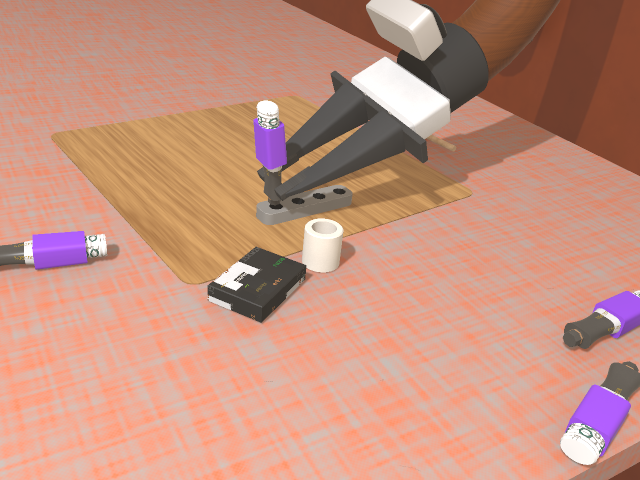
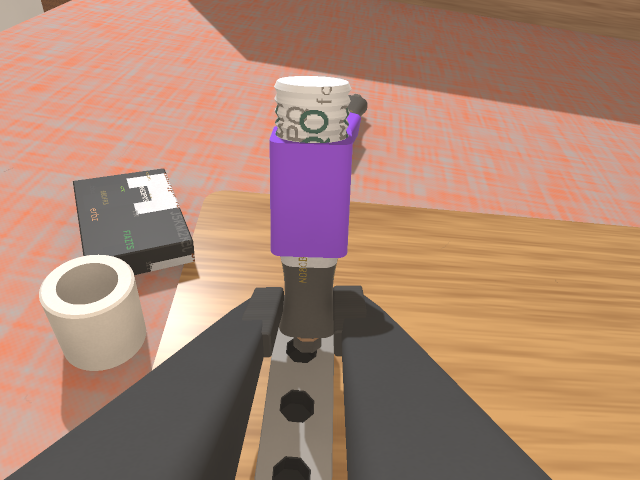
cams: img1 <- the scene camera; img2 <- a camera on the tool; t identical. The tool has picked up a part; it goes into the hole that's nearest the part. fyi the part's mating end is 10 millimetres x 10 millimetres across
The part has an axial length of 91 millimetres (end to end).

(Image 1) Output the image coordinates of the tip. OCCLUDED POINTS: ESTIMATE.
[274, 201]
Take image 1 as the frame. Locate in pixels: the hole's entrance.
[276, 206]
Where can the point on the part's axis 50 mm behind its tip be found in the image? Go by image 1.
[270, 152]
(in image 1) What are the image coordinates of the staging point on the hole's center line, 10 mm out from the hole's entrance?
[276, 195]
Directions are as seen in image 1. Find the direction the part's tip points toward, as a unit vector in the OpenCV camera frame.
[0.01, 0.75, 0.66]
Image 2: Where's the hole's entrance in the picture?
[301, 349]
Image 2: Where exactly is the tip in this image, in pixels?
[307, 343]
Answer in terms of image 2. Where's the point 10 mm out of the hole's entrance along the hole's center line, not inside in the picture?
[304, 332]
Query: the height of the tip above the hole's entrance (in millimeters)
3.5 mm
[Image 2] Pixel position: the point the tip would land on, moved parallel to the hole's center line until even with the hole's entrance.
[306, 348]
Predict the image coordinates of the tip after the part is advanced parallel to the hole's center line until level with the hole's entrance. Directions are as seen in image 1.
[274, 205]
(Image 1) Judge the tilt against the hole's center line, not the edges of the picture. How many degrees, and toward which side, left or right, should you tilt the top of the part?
6 degrees, right
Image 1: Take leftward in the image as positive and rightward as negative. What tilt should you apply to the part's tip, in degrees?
6°
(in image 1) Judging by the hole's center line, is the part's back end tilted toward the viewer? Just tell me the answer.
Yes
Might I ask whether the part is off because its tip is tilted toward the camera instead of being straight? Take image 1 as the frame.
No
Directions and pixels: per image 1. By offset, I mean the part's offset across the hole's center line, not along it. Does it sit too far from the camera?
Yes.
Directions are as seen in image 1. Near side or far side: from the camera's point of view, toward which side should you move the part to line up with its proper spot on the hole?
Near side
